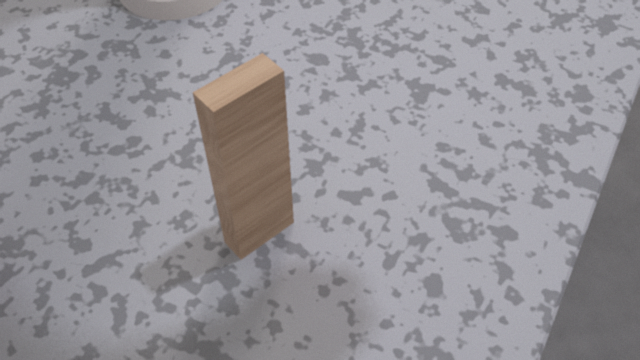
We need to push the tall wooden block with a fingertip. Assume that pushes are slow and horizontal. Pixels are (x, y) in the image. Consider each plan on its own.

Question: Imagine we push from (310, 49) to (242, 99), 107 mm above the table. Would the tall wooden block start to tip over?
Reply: Yes

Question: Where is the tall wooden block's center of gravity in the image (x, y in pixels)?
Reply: (250, 167)

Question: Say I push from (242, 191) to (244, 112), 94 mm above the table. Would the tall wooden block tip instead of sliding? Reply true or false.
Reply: true
